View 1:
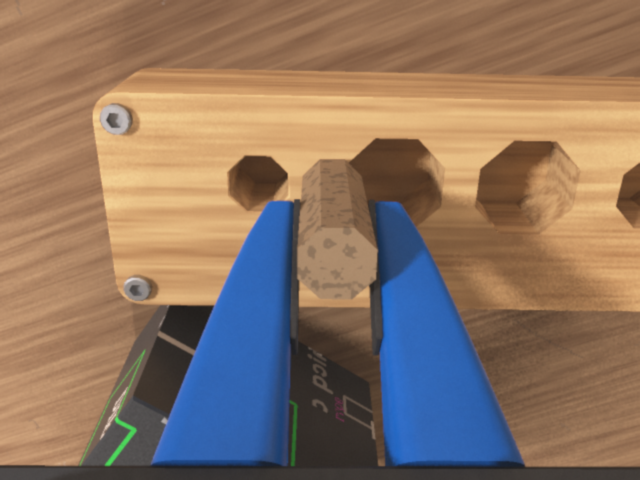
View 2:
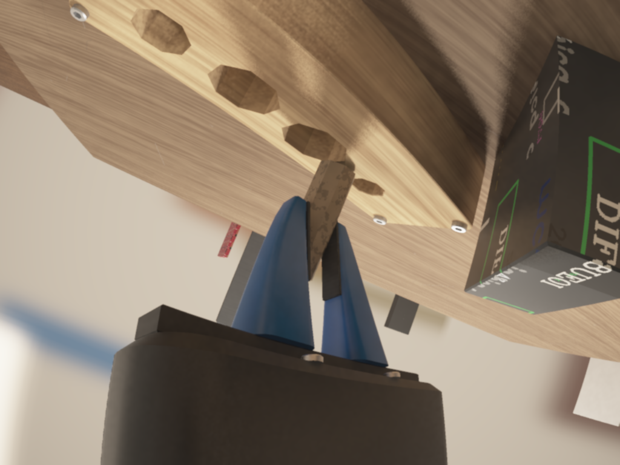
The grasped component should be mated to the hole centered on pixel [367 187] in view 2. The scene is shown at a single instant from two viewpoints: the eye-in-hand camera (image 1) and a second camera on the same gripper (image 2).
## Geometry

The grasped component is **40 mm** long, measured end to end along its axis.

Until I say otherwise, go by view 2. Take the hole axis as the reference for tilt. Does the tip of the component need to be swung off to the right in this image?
No.
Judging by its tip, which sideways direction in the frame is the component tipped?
Right
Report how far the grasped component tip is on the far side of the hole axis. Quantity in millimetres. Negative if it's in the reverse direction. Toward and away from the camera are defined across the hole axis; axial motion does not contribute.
-10.9
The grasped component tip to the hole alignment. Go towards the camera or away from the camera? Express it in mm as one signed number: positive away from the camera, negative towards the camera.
10.9
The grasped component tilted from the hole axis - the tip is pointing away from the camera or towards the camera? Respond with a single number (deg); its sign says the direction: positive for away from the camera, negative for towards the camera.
-2
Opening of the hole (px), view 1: (258, 184)
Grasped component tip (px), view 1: (331, 187)
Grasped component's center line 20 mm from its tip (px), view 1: (334, 219)
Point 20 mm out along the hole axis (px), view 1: (249, 220)
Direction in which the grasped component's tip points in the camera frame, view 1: [-0.01, -0.40, 0.92]
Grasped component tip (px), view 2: (337, 169)
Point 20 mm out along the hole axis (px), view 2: (350, 234)
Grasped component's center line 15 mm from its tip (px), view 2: (322, 206)
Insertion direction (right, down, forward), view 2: [0.36, -0.91, 0.19]
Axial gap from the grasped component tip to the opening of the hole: 1.9 mm
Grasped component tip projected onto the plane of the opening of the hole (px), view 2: (339, 165)
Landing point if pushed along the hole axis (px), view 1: (331, 184)
